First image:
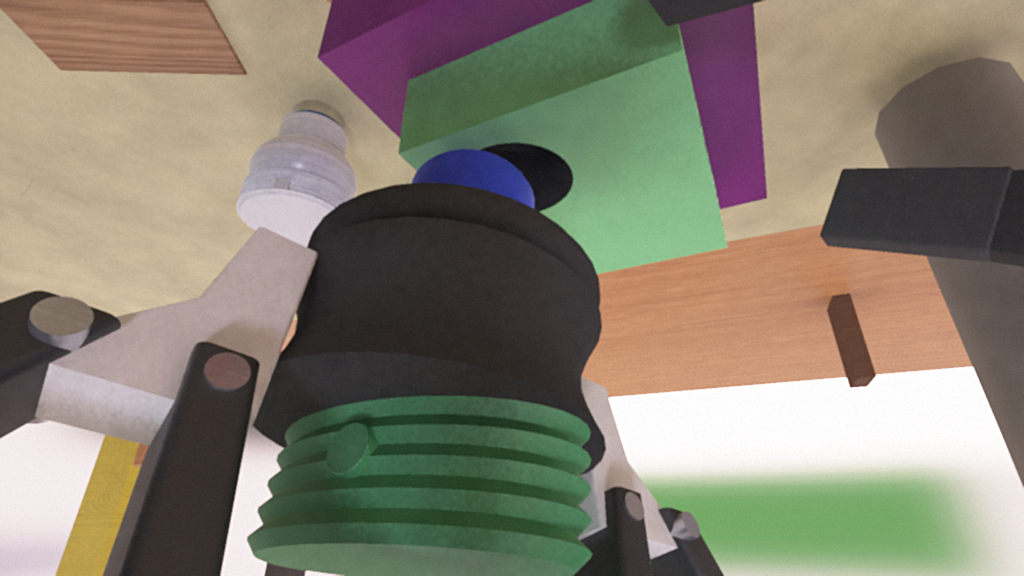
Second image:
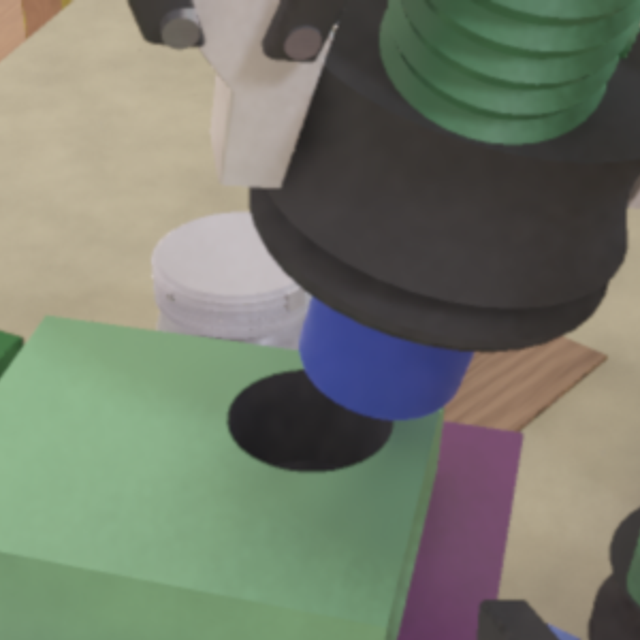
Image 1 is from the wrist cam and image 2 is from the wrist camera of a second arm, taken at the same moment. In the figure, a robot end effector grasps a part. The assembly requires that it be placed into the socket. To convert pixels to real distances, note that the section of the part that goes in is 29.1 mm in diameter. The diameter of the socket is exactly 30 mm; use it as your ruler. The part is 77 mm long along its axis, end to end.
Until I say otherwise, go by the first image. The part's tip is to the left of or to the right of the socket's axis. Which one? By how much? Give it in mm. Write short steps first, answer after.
Tip at (473, 197), socket at (515, 182)
Gap along the axis ≈ 9.6 mm
Pushed straight in, it lands at (475, 164)
Its miss has a component of 40.2 px left
Scale that way ≈ 3.98 px/mm
Offset = 40.2 / 3.98 = 10.1 mm
Answer: left, 10.1 mm

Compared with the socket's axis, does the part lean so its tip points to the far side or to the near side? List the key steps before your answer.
If it were straight, the part would be seen about 55° from end-on
It's seen about 43° from end-on
Its rear end leans 55 - 43 = 12° to the near side, so its tip points to the far side
Answer: far side

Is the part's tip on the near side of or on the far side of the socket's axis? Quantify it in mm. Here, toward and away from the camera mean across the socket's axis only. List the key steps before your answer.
The first image: tip at (473, 197), socket at (515, 182)
The second image: tip at (377, 365), socket at (309, 418)
Let g be the gap along the axis, d the offset away from the first image's camera, and s the offset to the right in the first image
s ≈ -10.1 mm
In the first image it looks 3.5 mm out along the axis: 0.8 g + 0.6 d + 0.03 s = 3.5
In the second image it looks 11.5 mm across the axis (right is positive): -0.75 d - 0.66 s = 11.5
Solving: g = 9.6 mm, d = -6.4 mm
Answer: near side, 6.4 mm

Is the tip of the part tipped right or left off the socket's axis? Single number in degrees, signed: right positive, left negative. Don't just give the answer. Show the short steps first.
Tip at (473, 197)
50 mm back along its center line: (436, 392)
If it were straight, that would be at (462, 411)
The difference has a component of 23.3 px left
At about 5.47 px/mm, that's 23.3 / 5.47 = 4.3 mm
Its rear end leans asin(4.3 / 50) = 5° that way, so its tip points right
Answer: 5
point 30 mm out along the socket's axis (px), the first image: (514, 287)
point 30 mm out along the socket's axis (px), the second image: (314, 272)
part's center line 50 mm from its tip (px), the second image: (474, 103)
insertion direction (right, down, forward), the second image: [0.04, 0.73, 0.68]
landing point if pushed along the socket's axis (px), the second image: (374, 408)
